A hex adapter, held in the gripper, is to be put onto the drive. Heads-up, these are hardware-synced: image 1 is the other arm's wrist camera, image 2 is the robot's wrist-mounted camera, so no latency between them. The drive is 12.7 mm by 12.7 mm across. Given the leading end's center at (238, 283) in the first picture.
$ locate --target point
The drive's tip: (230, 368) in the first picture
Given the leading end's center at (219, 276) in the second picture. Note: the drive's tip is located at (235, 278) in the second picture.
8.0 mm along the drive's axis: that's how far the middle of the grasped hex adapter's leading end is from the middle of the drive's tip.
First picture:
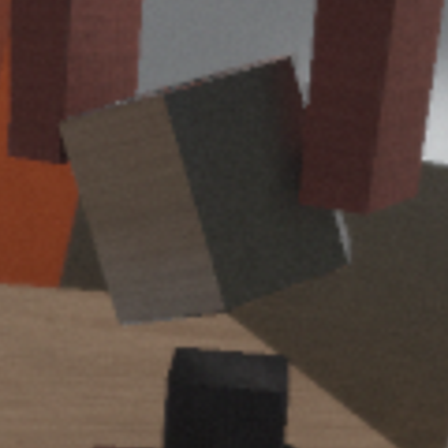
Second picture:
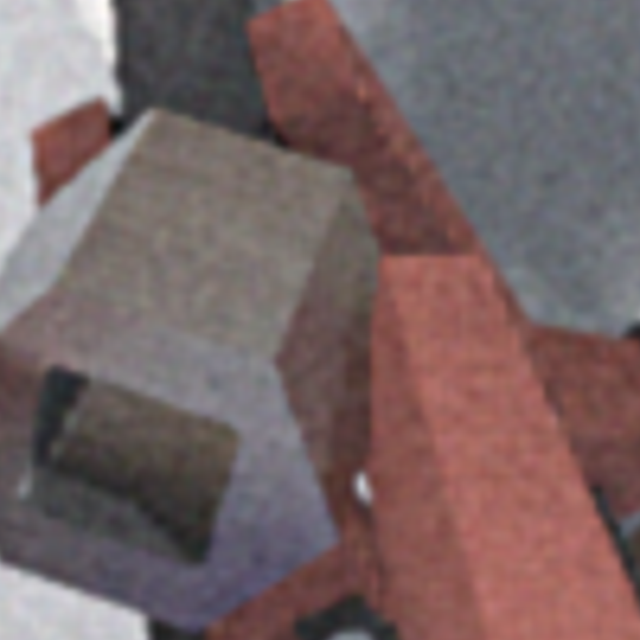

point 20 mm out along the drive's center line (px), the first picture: (245, 182)
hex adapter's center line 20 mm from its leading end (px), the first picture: (187, 105)
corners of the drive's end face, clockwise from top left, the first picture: (175, 346), (289, 355), (290, 392), (165, 381)
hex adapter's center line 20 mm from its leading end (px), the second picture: (137, 447)
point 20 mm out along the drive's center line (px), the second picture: (259, 425)
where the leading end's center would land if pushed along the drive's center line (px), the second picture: (211, 222)
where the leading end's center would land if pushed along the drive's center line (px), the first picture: (233, 353)
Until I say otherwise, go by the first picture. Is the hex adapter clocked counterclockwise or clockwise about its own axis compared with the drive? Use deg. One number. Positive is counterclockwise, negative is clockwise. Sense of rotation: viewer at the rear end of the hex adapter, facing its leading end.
-33
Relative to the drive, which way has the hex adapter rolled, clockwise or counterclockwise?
clockwise
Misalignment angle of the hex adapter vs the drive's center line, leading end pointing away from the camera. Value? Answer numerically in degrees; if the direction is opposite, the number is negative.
-3
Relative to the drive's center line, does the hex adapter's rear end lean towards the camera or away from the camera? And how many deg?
away, 3 degrees
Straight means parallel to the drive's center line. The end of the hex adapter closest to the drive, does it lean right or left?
It leans right.
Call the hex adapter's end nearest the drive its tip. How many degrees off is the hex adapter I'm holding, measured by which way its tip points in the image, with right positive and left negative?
20°
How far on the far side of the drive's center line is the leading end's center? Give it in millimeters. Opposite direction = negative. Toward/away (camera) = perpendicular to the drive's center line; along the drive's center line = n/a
+5
